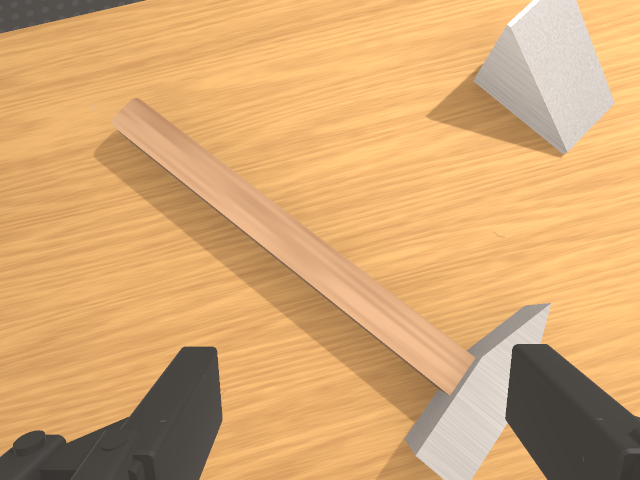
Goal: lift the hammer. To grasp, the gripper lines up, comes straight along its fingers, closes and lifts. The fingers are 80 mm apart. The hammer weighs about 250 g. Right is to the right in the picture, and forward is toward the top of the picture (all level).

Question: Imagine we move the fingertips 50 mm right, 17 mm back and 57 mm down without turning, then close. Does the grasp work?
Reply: Yes

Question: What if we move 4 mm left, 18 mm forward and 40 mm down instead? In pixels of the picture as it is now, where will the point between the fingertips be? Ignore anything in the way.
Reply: (341, 319)

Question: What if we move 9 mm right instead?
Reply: (396, 384)

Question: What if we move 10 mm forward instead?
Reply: (362, 347)

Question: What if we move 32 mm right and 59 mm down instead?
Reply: (424, 362)

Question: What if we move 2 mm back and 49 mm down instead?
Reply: (351, 371)

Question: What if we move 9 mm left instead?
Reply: (330, 384)
